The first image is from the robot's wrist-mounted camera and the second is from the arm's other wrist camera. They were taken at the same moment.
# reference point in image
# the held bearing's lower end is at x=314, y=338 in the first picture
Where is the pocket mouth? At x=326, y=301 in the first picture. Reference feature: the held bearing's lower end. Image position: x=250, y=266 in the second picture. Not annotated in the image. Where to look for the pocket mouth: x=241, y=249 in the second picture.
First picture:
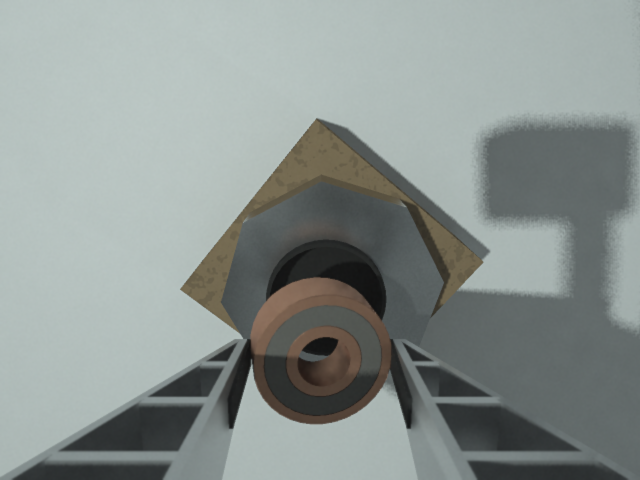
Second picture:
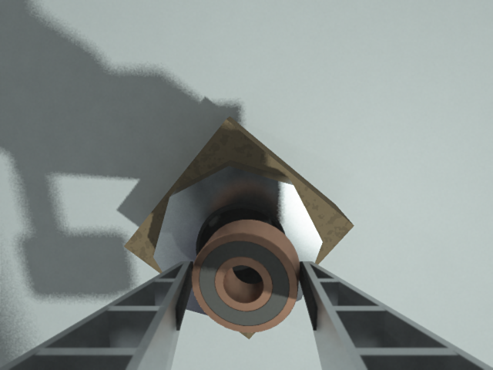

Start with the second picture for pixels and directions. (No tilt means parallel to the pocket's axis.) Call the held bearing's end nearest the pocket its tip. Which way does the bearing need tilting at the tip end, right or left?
Left
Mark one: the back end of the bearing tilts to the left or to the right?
left
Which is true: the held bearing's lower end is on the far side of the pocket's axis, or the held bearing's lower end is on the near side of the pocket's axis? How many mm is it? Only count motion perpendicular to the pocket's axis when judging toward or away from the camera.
near side, 2.6 mm
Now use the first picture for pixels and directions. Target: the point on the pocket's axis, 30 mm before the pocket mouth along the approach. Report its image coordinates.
x=327, y=338
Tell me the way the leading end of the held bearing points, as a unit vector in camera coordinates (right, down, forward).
[-0.18, -0.23, 0.96]
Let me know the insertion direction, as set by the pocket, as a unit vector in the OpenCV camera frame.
[0.00, -0.25, 0.97]
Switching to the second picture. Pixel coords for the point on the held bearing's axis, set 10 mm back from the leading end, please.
x=245, y=277
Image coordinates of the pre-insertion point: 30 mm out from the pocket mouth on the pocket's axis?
x=240, y=278
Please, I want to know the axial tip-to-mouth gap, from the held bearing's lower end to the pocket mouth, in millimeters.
25.0 mm
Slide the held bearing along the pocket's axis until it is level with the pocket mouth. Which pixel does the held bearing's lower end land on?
x=249, y=244
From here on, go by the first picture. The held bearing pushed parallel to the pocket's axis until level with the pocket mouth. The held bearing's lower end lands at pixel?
x=315, y=308
